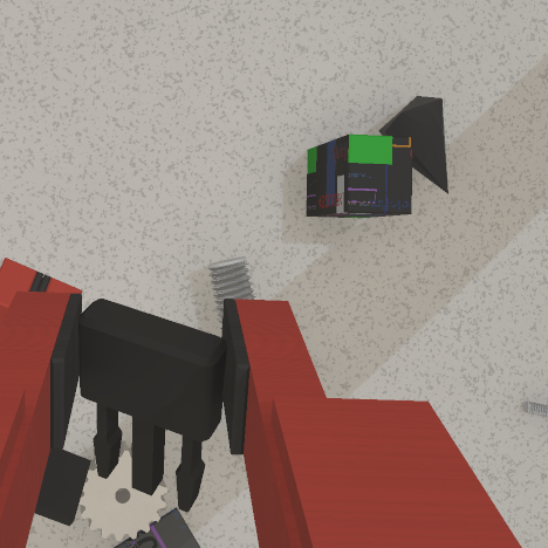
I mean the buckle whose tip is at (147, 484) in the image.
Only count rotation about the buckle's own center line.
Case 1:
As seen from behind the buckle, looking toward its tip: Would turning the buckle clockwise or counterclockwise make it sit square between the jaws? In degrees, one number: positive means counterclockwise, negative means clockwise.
26
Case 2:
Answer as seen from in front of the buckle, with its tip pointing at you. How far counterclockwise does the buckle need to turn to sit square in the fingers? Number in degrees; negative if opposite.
-26
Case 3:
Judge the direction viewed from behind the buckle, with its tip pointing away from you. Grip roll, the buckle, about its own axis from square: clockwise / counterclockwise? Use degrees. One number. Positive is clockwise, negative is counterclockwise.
26
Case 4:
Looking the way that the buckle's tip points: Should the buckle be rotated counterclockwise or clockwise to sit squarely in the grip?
counterclockwise
